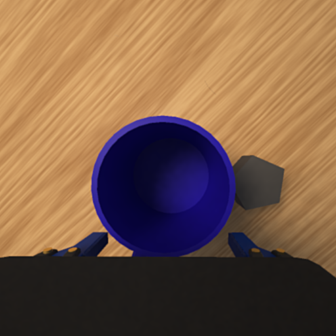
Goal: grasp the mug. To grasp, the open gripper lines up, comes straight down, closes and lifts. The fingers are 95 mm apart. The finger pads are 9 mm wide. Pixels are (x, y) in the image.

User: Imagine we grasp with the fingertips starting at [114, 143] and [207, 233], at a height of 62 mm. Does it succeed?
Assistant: Yes.
